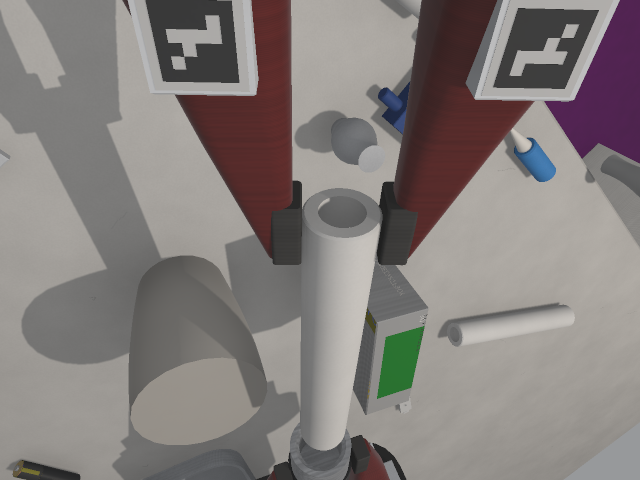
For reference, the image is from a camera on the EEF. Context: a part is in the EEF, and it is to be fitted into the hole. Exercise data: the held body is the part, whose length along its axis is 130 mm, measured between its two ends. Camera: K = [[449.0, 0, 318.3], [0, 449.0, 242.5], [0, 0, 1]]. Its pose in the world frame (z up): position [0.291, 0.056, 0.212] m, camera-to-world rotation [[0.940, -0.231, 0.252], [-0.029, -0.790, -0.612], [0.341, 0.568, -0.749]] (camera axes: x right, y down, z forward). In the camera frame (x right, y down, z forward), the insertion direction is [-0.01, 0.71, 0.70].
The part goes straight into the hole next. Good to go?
No. Shift the part 0.7 mm left. Then push it straight in.
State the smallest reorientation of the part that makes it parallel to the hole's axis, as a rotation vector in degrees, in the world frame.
[0, 0, 1]
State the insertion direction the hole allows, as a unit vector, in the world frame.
[0.00, -0.99, -0.12]
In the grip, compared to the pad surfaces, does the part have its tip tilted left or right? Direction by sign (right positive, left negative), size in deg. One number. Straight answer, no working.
0.0
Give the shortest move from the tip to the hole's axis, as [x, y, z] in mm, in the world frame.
[-0.6, 0.1, -0.5]
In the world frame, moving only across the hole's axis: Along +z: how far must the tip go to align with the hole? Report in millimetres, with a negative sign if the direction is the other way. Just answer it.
-0.5
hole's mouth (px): (320, 443)
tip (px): (322, 427)
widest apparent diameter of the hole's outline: 44 px
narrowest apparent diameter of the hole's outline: 43 px
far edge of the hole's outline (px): (321, 422)
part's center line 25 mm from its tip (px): (325, 401)
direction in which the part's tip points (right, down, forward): [-0.03, 0.71, 0.70]
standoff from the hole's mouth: 20.0 mm
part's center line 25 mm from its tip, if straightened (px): (323, 401)
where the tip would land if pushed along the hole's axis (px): (322, 444)
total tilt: 1.1°
